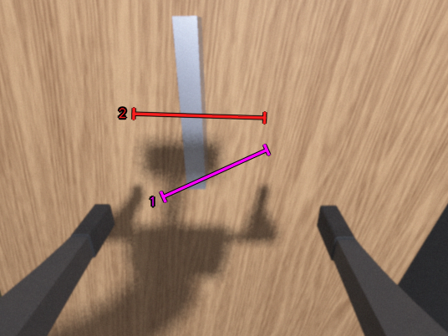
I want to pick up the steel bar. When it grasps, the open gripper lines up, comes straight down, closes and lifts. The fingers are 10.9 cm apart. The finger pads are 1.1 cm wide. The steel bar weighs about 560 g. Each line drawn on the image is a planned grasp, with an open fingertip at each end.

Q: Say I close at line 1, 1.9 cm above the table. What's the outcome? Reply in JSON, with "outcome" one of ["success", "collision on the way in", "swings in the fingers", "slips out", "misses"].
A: {"outcome": "swings in the fingers"}
